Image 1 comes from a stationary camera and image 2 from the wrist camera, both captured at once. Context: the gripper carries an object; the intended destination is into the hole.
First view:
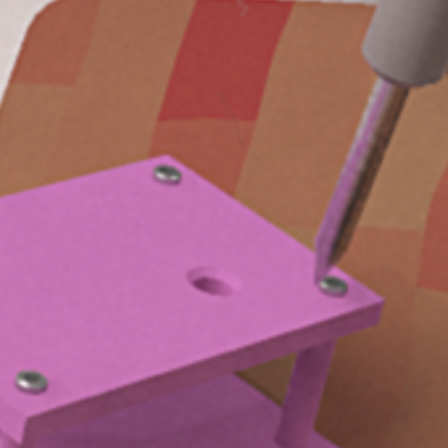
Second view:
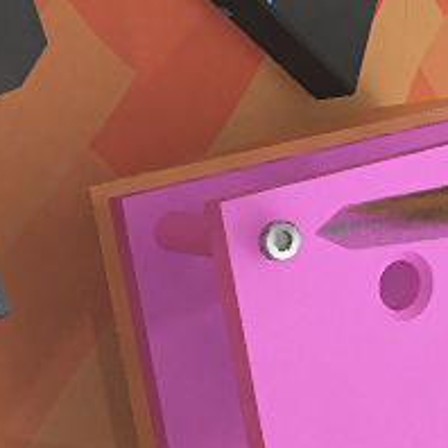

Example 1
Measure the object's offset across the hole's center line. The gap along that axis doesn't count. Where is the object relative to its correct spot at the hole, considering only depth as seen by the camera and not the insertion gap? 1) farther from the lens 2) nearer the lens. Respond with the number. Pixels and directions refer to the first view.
1

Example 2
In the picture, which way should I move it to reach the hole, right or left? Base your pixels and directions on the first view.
left

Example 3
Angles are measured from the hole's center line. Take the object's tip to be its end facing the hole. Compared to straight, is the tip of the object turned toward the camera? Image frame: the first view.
No

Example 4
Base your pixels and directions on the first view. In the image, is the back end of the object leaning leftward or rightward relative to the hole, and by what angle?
Rightward, 5.2°

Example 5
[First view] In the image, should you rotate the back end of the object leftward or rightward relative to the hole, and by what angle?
Leftward, 5.2°

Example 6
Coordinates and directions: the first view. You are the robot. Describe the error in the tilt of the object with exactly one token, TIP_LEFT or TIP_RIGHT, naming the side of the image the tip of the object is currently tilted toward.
TIP_LEFT
